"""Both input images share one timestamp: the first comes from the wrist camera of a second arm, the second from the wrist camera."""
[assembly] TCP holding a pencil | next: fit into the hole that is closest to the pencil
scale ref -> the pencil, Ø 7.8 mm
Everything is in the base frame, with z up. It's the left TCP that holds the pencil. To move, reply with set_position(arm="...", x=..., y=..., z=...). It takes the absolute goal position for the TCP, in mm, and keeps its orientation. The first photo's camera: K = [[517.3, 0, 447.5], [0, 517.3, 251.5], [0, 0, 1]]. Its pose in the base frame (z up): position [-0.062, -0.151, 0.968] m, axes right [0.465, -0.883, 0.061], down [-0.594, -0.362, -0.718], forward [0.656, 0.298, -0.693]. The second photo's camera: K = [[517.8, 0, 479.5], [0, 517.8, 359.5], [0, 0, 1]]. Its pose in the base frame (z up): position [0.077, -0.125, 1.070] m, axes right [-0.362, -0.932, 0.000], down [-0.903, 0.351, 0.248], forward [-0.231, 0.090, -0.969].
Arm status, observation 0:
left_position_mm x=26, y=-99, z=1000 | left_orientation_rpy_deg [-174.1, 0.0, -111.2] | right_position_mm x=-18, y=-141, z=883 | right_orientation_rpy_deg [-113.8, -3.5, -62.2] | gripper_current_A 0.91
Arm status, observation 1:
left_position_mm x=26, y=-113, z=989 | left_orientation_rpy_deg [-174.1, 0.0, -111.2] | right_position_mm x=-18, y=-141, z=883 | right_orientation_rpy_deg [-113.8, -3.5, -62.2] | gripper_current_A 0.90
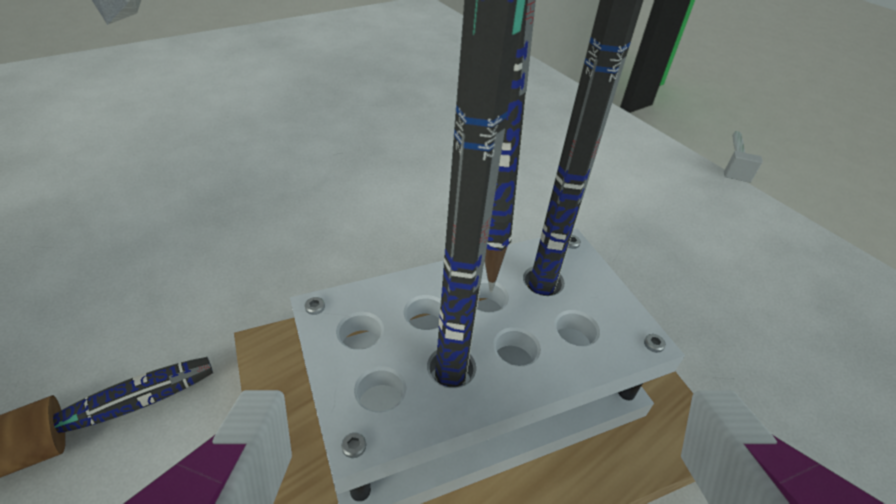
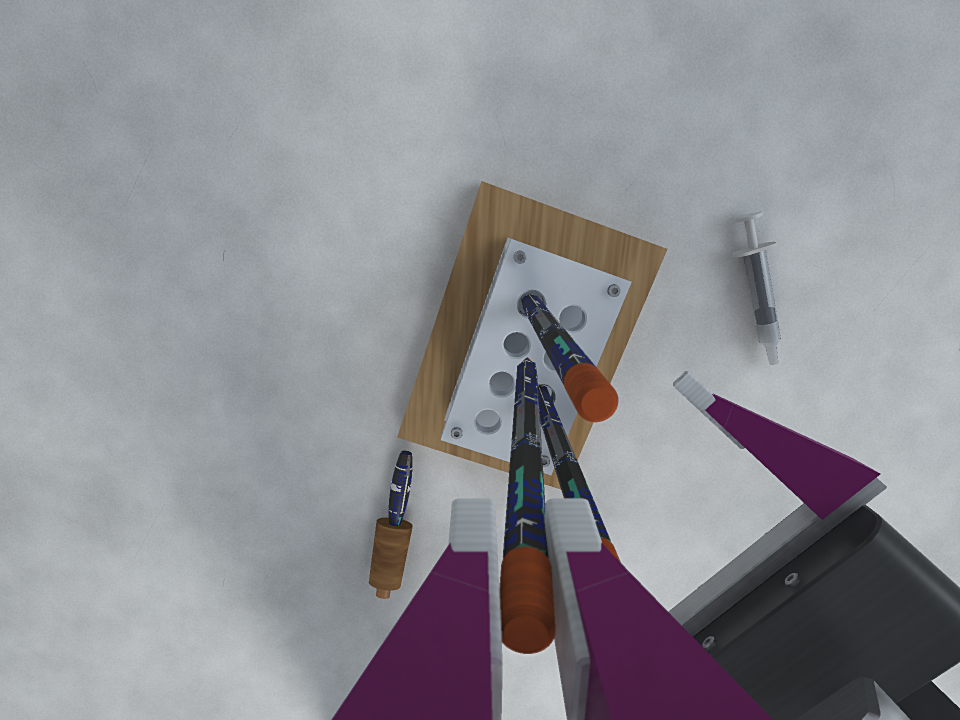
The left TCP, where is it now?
x=26, y=-113, z=989

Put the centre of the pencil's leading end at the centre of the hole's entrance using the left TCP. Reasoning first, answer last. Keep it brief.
Now at x=26, y=-113, z=989
Move by x=5, y=2, z=-8
x: 26 + 5 = 31
y: -113 + 2 = -111
z: 989 - 8 = 981
Answer: set_position(arm="left", x=31, y=-111, z=981)
